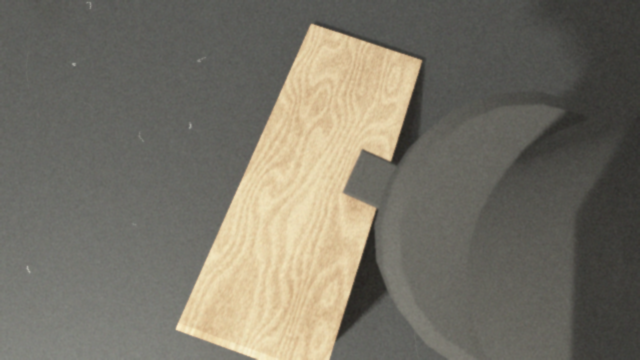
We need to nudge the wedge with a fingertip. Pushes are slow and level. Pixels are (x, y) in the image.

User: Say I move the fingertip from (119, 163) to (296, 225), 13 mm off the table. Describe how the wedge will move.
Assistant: It slides along with almost no turn.
